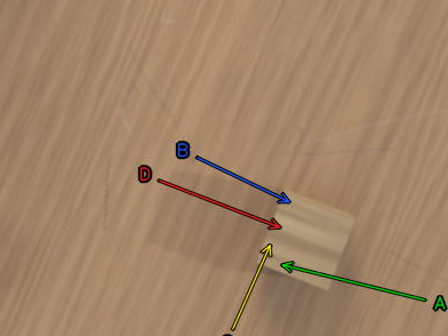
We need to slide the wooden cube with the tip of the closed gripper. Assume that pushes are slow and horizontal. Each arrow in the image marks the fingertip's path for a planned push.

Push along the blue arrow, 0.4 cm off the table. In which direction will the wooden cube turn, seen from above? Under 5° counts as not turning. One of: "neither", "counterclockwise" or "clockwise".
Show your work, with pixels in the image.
The push goes from [197, 157] to [288, 201].
In the image, it goes mostly right.
The center of mass is at [305, 237].
The push's line passes above the center of mass.
Pushing right, above the center of mass, turns it clockwise.
Answer: clockwise
